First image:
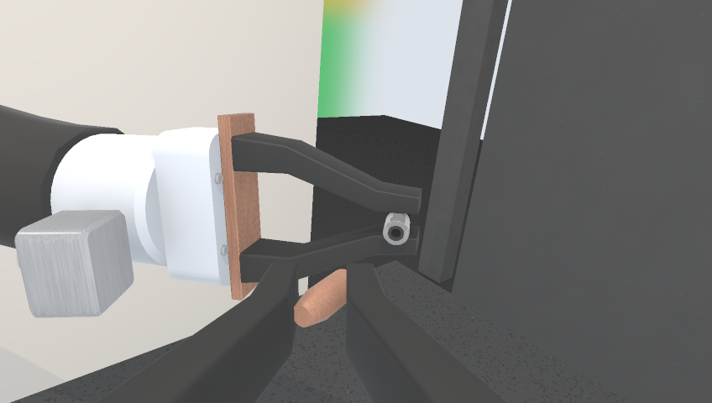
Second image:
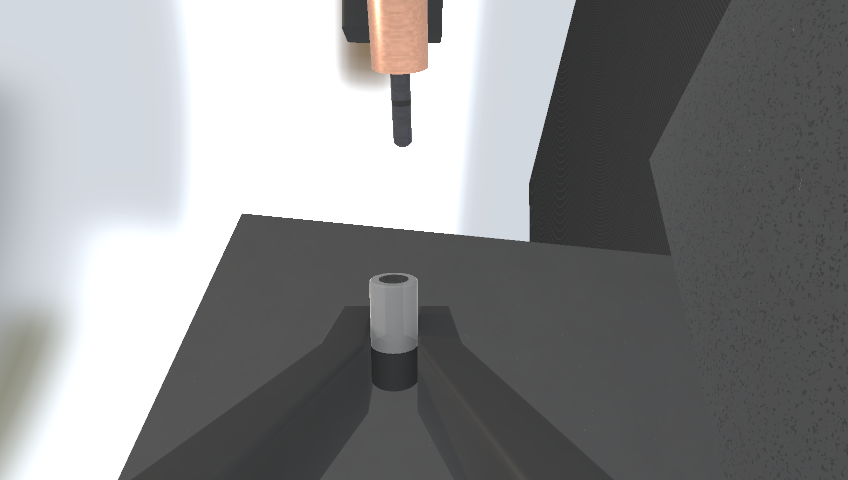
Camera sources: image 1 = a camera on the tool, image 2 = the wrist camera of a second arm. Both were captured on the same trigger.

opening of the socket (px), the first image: [395, 233]
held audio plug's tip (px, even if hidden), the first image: [366, 267]
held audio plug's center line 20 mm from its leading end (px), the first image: [334, 291]
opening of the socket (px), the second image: [393, 279]
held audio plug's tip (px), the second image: [402, 144]
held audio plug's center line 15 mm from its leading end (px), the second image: [399, 61]
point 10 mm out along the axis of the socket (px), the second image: [393, 234]
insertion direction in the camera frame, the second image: [0.00, 0.98, 0.21]
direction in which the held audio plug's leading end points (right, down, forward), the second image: [0.01, 0.84, 0.54]
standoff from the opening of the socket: 28.8 mm
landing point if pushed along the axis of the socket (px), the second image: [404, 291]
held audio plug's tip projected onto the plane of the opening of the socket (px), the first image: [375, 238]

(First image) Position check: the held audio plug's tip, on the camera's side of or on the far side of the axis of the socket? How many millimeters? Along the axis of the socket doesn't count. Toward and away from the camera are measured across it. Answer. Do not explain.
4.1 mm to the far side

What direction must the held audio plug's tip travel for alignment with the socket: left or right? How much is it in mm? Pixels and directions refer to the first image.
7.7 mm right

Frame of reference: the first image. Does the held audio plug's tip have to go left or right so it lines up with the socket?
right

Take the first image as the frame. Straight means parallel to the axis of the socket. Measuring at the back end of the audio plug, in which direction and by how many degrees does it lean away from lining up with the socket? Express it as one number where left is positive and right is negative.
+21°

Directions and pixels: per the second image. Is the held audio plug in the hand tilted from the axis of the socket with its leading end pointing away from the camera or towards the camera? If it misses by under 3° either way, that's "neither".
away

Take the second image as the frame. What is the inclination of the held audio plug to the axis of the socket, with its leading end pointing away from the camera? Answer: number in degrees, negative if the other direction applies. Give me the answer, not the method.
21
